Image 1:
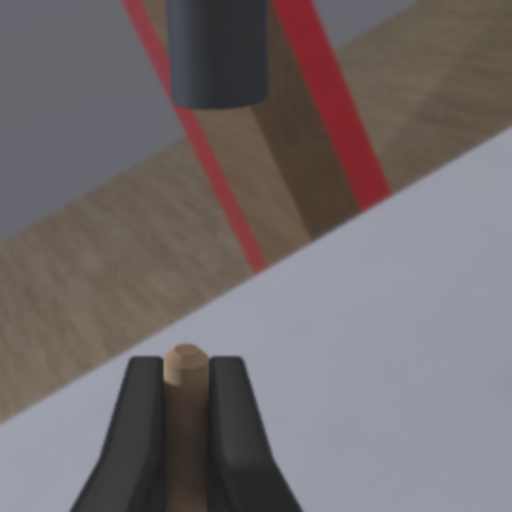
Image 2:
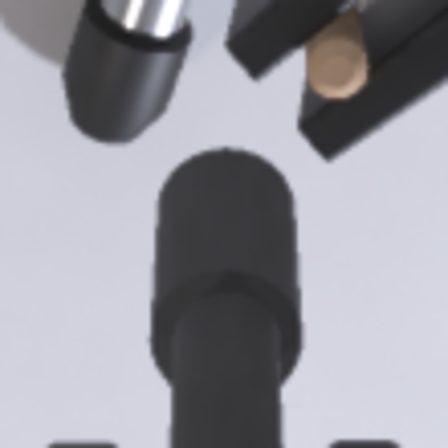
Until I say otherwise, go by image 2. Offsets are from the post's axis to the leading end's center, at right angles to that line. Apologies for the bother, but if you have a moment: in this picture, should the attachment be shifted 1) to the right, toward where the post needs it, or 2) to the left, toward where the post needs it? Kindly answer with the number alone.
1
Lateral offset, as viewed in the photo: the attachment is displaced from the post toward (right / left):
Left
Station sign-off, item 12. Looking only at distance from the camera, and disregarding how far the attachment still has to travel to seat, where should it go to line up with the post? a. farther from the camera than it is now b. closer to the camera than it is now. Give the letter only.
b
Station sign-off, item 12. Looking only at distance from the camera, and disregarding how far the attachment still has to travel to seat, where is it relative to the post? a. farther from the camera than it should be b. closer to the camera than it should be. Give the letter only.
a
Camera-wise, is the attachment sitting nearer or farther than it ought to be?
farther
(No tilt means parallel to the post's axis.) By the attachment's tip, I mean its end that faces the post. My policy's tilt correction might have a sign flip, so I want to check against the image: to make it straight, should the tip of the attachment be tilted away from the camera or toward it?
The tip should be tilted away from the camera.
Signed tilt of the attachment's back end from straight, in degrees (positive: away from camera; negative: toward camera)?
+4.5°
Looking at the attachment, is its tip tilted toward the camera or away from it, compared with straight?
toward
